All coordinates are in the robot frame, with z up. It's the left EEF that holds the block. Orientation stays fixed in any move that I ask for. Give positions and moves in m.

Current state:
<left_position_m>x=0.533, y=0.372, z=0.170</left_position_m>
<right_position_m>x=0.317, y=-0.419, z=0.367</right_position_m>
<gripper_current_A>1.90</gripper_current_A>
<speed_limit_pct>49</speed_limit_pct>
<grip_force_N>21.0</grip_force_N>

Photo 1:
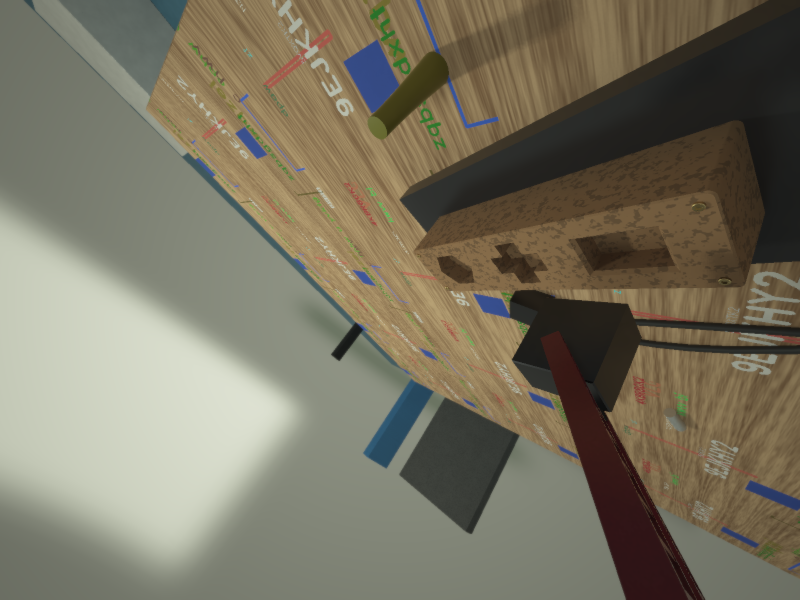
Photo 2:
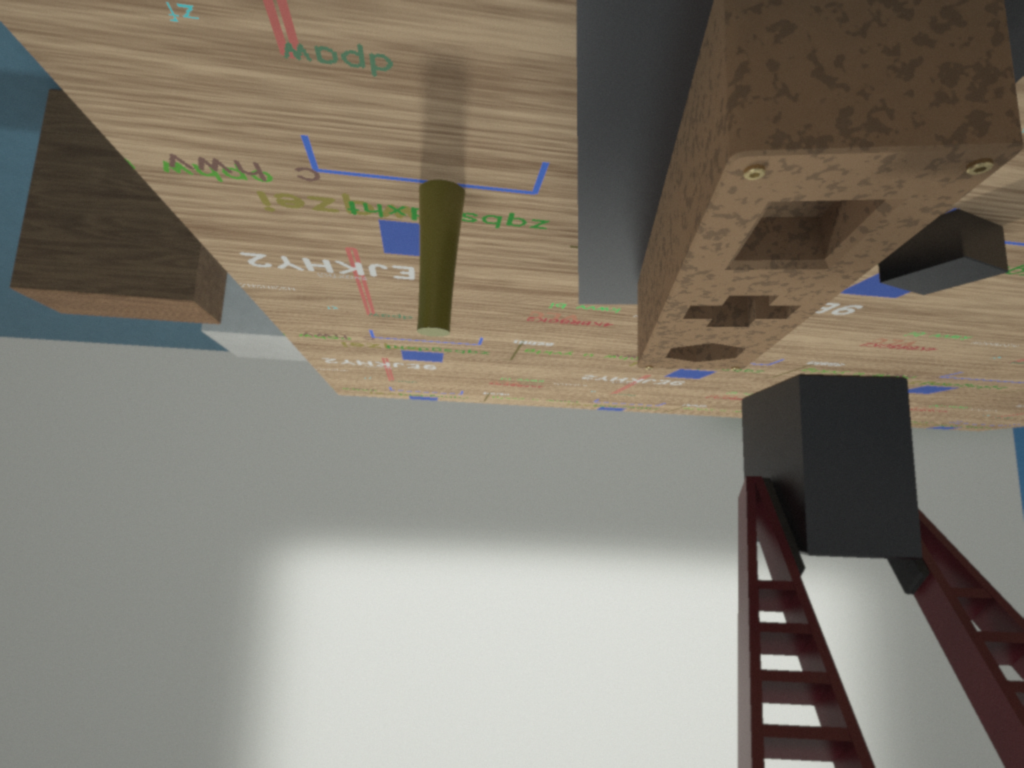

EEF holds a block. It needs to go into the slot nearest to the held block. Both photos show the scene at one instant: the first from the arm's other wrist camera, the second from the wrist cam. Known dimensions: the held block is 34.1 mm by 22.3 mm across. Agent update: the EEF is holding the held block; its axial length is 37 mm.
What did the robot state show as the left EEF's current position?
x=0.533, y=0.372, z=0.170
